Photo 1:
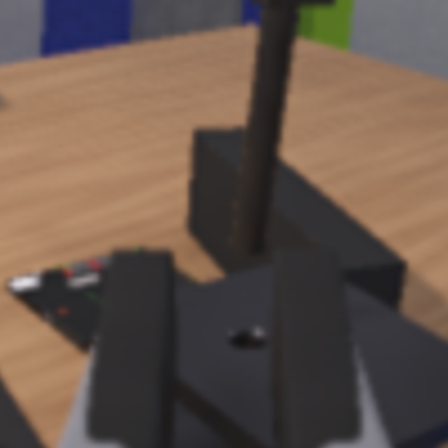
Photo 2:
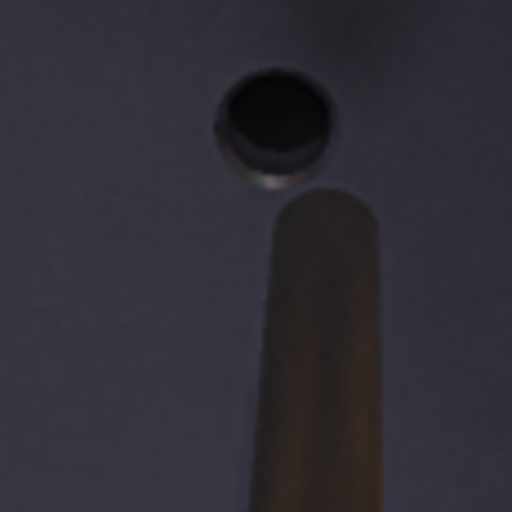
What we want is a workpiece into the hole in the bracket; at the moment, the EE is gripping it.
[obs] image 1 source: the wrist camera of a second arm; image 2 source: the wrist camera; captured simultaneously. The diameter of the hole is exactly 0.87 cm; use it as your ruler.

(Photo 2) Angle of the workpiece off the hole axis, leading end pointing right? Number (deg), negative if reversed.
0
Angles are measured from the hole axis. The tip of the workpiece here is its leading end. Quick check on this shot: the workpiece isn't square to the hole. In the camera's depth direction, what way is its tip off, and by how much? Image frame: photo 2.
Toward the camera, 3°
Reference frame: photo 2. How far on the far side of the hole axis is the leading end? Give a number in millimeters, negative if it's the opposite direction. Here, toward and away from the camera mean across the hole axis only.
0.3
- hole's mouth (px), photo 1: (248, 338)
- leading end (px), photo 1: (248, 248)
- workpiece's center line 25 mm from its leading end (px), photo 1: (262, 142)
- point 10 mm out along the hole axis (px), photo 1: (251, 300)
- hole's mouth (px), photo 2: (277, 129)
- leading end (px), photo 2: (326, 238)
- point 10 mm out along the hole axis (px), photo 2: (273, 175)
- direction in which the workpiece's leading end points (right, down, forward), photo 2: [0.03, -0.50, 0.87]
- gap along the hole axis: 20.8 mm
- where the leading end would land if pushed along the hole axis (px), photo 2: (330, 136)
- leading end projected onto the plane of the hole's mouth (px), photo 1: (240, 330)
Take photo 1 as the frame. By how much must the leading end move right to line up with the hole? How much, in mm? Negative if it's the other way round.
1.8
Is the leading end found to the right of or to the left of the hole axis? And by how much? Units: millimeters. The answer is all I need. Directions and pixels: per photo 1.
1.8 mm left
